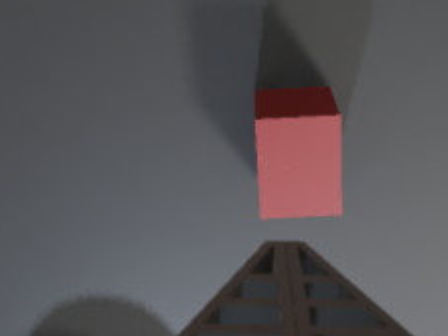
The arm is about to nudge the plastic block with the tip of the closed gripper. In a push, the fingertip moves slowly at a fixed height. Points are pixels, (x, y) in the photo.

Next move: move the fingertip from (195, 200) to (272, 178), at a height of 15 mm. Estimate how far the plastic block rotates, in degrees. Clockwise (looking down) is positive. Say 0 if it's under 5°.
-22
